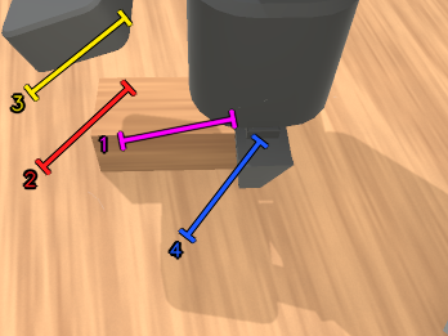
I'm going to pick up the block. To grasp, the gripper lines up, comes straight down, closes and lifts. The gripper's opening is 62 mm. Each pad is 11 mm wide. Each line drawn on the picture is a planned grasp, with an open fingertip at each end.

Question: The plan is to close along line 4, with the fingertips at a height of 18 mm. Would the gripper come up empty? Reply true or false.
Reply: true
